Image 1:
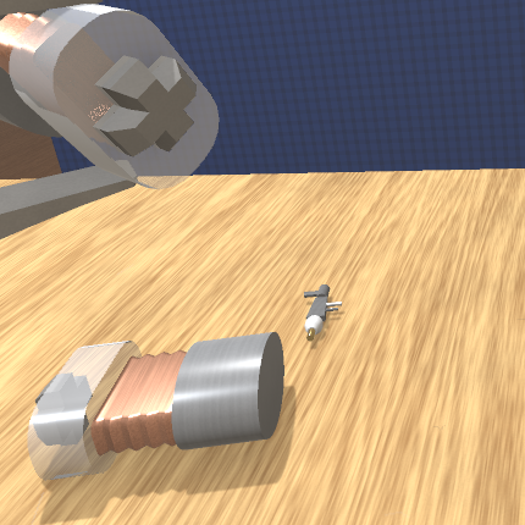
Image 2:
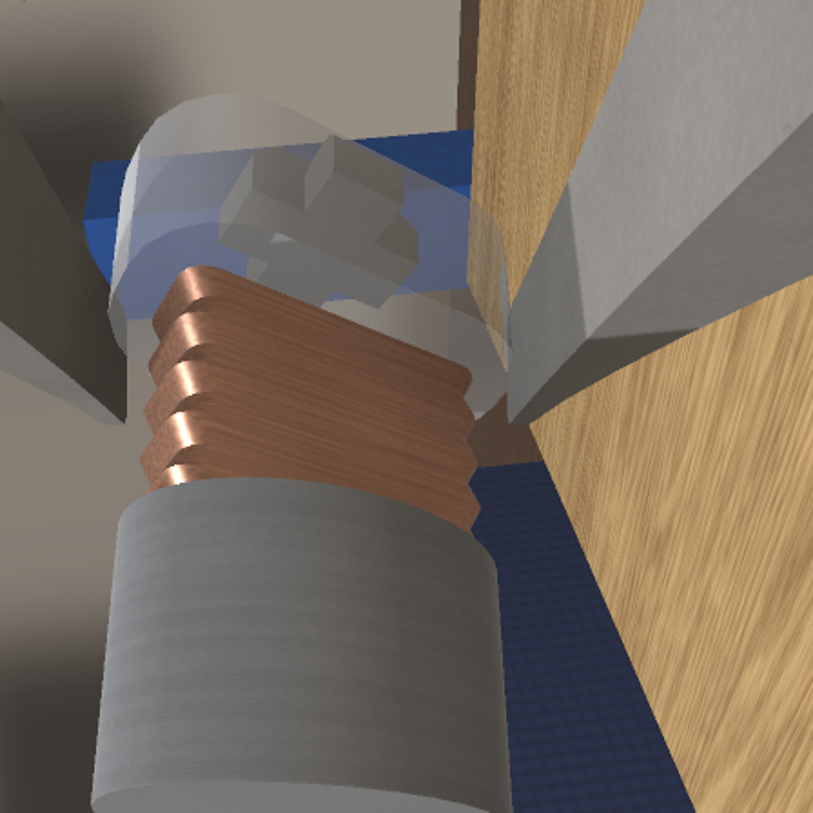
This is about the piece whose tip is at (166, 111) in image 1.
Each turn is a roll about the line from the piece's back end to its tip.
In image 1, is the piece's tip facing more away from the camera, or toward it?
toward
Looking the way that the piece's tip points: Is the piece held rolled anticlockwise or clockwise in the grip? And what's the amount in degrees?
30° clockwise
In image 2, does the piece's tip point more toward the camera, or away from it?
away
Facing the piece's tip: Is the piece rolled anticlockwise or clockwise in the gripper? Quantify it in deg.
30° anticlockwise
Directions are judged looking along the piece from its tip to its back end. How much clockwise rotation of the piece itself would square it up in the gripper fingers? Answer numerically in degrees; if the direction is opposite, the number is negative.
30
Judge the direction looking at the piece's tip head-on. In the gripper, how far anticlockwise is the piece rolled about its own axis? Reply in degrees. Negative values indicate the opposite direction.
30
